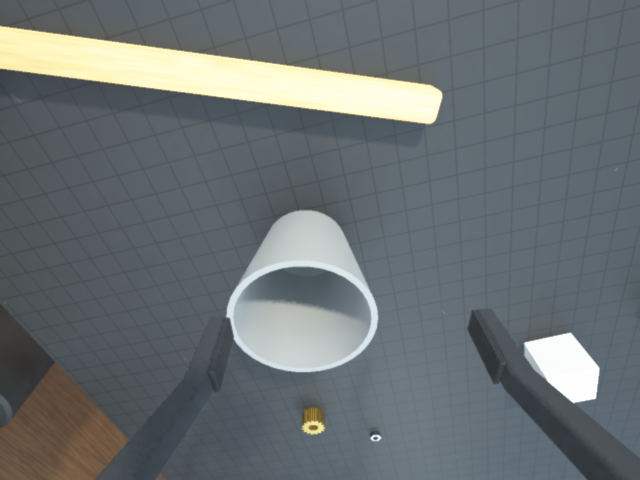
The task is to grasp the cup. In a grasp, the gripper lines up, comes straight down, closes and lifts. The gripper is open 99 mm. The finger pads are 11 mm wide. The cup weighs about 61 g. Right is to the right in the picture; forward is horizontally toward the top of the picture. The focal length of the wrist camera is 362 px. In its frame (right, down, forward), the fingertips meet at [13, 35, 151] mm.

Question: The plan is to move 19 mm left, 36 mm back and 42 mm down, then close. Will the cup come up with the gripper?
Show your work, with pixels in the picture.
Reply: Open fingertips: [220, 319] and [394, 313]
Their height above the table: 71 mm
Way in: clear.
The fingers overlap it by 8 mm from their tips.
Width at the pads: 81 mm
Once gripped, the pads press on it head-on.
Weight: about 61 g
Center of mass: [304, 275], 3 mm horizontally from the middle of where it's gripped
The pads can hold that.
Answer: Yes

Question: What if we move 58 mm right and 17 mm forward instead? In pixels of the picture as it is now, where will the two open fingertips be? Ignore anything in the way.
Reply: [372, 293] and [624, 285]

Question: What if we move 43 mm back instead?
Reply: [243, 391] and [449, 385]

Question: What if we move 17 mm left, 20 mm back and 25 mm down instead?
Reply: [213, 320] and [409, 314]

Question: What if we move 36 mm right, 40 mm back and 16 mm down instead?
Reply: [317, 360] and [510, 354]
